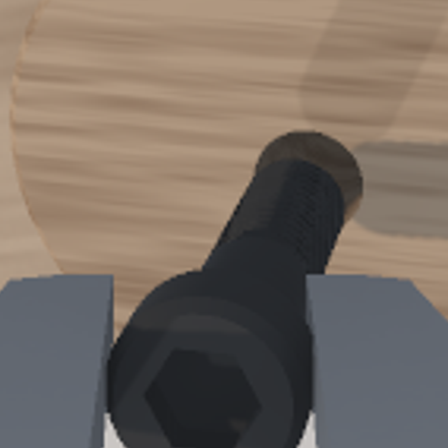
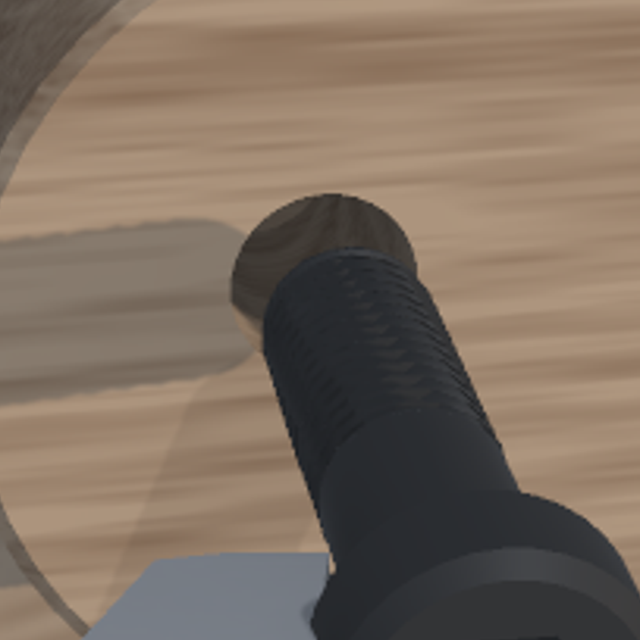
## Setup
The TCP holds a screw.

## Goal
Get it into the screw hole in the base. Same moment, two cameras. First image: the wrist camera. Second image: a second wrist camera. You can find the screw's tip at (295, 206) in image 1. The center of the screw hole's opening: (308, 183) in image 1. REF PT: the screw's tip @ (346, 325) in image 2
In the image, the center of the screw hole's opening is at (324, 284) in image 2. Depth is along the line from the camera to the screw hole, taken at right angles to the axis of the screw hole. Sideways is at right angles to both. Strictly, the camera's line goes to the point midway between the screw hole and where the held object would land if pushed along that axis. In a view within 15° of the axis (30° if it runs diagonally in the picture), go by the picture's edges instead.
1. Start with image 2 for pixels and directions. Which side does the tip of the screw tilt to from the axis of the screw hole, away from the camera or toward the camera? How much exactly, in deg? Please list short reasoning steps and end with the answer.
If it were straight, the screw would be seen about 23° from end-on
It's seen about 25° from end-on
Its back end leans 25 - 23 = 2° away from the camera, so its tip points toward the camera
So: 2 deg toward
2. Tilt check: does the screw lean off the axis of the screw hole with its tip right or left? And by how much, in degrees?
3 deg right
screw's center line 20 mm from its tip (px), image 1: (248, 305)
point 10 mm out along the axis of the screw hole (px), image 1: (282, 232)
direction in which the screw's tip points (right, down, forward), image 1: [0.20, -0.17, 0.97]
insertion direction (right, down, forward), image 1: [0.24, -0.22, 0.95]
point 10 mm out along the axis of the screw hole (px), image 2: (368, 361)
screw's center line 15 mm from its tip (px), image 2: (404, 470)
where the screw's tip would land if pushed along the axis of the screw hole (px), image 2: (324, 286)
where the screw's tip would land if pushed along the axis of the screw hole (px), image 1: (308, 182)
